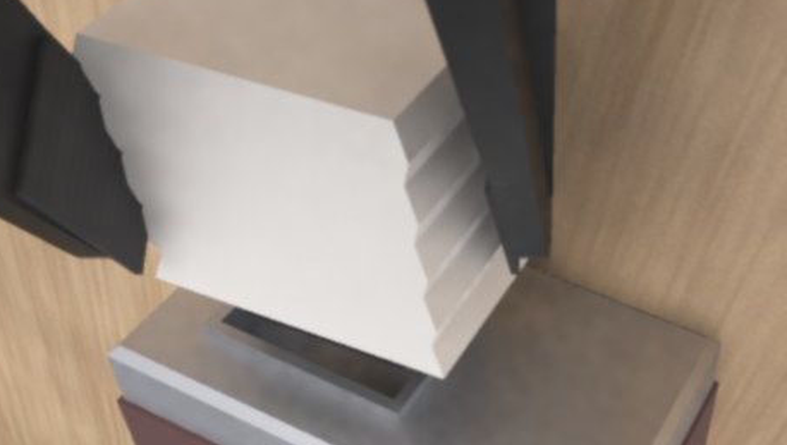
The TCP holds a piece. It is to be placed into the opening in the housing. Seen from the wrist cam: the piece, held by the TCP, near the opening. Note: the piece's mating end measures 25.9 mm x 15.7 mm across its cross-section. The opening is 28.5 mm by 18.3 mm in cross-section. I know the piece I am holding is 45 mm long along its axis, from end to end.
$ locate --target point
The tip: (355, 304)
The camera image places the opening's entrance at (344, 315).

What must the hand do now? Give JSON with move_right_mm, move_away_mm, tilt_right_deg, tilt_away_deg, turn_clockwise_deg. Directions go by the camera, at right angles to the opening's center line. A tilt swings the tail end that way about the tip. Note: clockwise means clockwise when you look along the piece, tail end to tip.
{"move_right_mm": -1.7, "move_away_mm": 1.3, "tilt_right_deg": 3, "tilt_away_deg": -3, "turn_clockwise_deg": 2}

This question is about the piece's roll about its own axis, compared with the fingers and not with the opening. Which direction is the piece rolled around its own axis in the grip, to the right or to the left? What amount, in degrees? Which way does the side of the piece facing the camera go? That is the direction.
left, 23.4°

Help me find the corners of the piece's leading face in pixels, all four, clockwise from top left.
(312, 246), (460, 294), (404, 369), (249, 314)

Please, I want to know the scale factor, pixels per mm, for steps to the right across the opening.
7.3

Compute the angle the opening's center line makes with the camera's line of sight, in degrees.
42.0°

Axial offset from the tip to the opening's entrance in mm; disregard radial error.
3.3 mm

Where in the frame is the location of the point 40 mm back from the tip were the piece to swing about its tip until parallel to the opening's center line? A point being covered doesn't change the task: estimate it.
(320, 67)

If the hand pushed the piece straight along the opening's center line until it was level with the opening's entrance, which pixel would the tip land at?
(358, 319)
